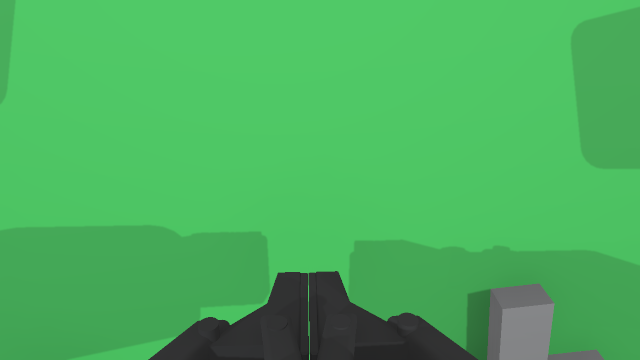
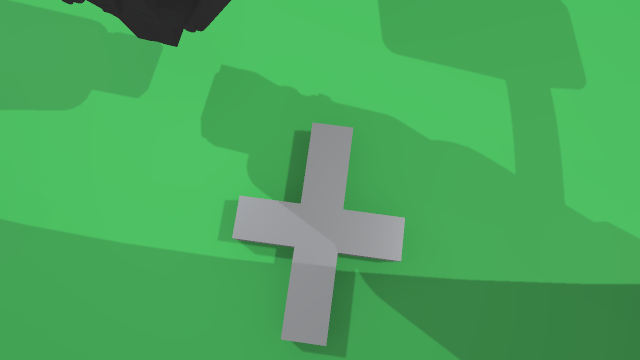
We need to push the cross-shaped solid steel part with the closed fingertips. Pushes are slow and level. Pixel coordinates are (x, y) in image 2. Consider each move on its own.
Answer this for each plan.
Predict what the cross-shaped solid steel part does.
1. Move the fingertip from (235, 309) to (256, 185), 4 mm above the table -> It slides, and turns clockwise by about 40° (seen from above).
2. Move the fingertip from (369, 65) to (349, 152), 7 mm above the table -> It slides along with almost no turn.
